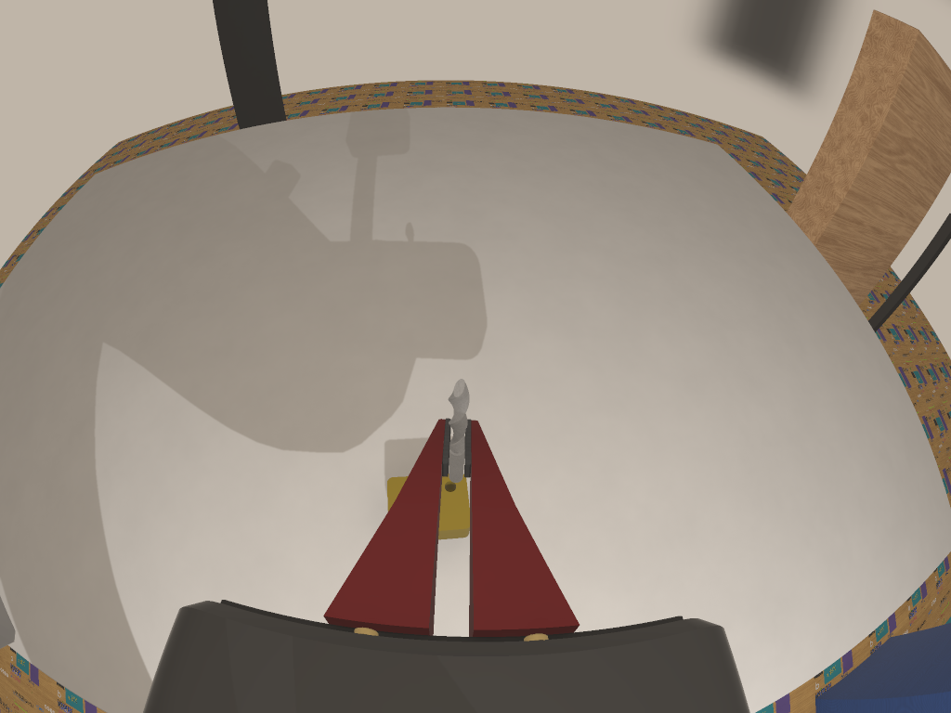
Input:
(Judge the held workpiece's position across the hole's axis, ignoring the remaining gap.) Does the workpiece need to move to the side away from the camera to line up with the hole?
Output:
Yes
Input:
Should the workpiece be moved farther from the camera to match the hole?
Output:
Yes
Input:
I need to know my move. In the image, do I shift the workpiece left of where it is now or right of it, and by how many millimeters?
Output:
Left of it, 3.3 mm
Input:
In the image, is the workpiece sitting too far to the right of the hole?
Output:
Yes
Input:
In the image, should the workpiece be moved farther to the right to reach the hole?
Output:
No
